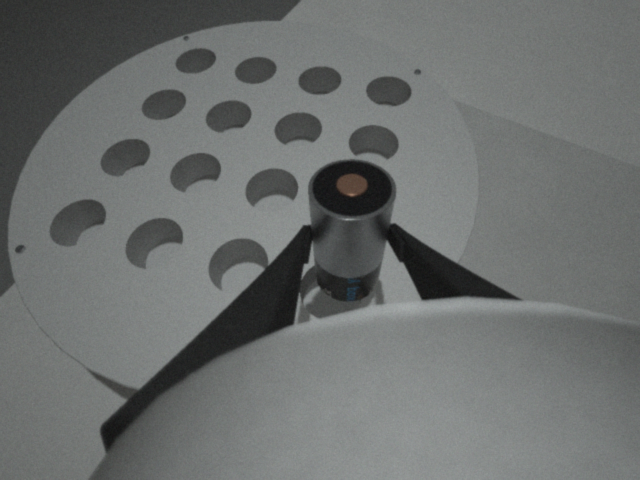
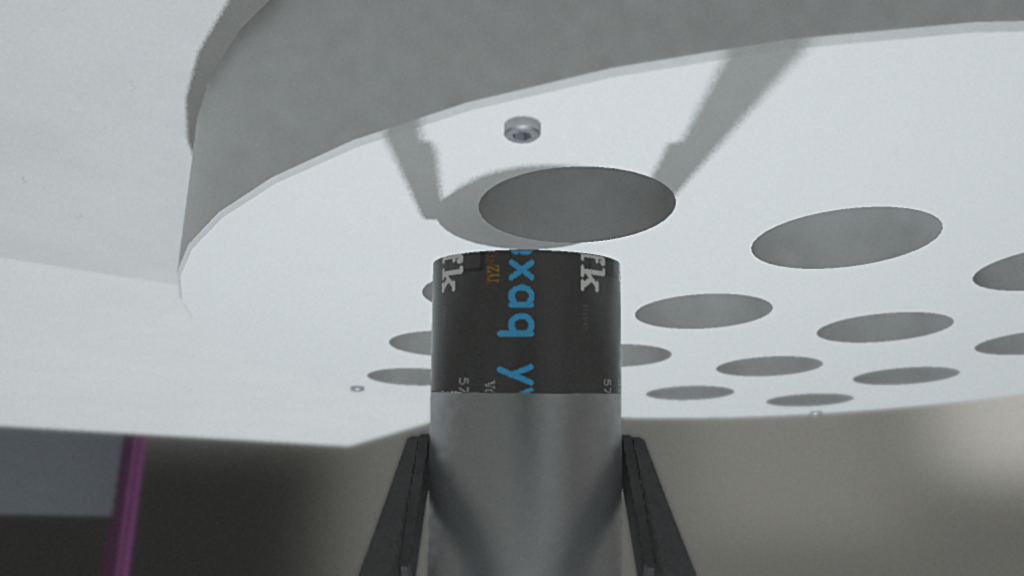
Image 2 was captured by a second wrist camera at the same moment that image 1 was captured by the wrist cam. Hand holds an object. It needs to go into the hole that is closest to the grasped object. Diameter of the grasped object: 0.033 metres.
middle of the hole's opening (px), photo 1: (331, 289)
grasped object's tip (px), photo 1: (347, 273)
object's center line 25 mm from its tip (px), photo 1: (348, 244)
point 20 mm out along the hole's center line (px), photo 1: (330, 275)
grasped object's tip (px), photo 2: (526, 263)
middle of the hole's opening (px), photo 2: (576, 208)
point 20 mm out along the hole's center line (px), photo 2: (578, 321)
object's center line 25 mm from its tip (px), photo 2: (525, 406)
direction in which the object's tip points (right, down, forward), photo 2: [0.01, -0.99, 0.12]
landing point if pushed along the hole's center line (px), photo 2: (526, 221)
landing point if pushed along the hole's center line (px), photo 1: (346, 278)

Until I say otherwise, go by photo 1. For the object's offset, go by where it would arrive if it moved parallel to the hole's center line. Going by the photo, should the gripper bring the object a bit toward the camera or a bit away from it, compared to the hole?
A bit toward the camera, 6 mm.

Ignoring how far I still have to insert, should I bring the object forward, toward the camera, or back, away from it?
I should bring it forward.

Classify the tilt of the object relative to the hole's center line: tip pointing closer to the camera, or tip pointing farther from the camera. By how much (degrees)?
10° closer

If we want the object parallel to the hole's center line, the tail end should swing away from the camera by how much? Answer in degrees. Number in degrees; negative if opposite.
-10

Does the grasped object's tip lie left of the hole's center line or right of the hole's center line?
right

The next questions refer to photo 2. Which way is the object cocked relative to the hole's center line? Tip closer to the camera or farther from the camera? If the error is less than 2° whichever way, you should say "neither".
closer

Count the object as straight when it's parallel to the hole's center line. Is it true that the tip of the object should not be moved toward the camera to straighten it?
Yes
